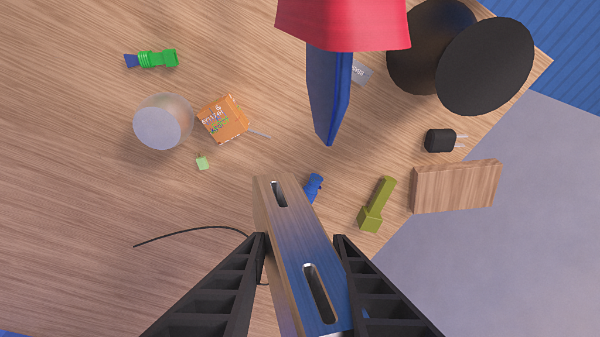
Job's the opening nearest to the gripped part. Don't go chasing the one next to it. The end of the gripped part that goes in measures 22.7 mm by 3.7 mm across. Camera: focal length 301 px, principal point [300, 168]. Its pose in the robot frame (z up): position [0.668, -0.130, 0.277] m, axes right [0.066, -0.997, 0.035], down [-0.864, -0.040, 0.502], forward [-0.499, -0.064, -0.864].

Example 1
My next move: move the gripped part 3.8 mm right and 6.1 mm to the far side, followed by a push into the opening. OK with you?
Not yet. That move goes the wrong way. Tilt the gripped part's rear end 3 degrees right and 3 degrees to the far side, pivoting on its tip. Move the gripped part 3.8 mm right and 6.1 mm to the near side. Then guide it straight in.

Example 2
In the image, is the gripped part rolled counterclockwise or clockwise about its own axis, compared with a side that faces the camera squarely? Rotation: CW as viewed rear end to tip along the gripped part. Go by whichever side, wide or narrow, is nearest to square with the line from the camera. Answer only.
Counterclockwise

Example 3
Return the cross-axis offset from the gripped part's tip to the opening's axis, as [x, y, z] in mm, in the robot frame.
[0.3, -2.7, 6.7]

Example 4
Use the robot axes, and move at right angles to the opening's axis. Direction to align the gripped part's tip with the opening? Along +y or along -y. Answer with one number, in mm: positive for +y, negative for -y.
-2.7

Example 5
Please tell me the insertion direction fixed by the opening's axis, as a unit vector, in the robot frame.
[-1.00, 0.00, 0.04]
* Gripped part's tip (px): [323, 138]
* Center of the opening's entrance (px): [318, 290]
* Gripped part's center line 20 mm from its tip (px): [326, 60]
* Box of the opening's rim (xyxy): [303, 264, 335, 323]
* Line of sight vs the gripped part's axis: 65 degrees
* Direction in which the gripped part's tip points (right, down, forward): [0.00, 0.86, 0.51]
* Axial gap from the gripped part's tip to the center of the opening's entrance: 50.2 mm
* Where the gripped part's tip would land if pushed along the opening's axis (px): [308, 274]
